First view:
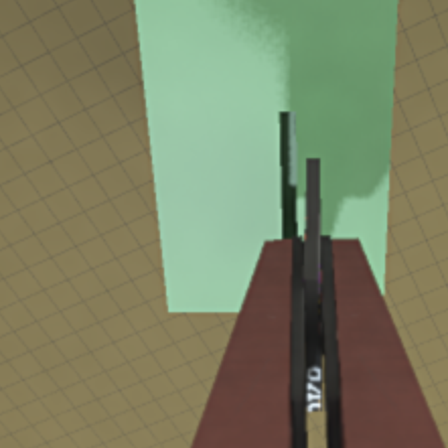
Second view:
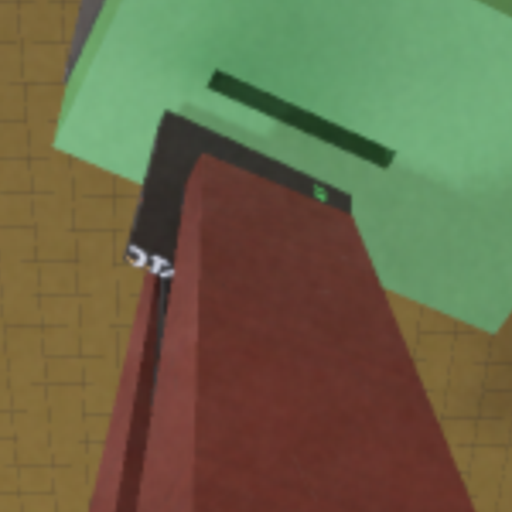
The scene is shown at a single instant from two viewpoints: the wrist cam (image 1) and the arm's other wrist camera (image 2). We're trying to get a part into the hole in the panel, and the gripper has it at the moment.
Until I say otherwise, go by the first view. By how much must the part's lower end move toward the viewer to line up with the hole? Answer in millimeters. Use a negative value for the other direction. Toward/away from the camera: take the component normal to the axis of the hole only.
4
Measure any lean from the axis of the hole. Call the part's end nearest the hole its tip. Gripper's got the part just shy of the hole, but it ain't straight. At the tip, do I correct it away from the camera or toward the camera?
Away
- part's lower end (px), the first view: (314, 223)
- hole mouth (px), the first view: (288, 182)
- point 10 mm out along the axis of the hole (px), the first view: (288, 210)
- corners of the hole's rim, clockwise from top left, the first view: (278, 111), (296, 111), (297, 247), (282, 248)
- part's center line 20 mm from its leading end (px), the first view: (313, 297)
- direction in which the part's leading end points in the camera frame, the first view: [0.00, -0.65, 0.76]
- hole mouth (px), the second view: (303, 120)
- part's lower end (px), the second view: (256, 158)
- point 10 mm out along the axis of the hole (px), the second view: (307, 160)
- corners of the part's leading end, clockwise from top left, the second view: (166, 107), (351, 193), (342, 208), (158, 122)
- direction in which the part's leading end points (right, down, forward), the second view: [0.04, -0.53, 0.84]
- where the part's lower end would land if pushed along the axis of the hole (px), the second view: (255, 134)
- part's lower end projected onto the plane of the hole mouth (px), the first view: (314, 206)
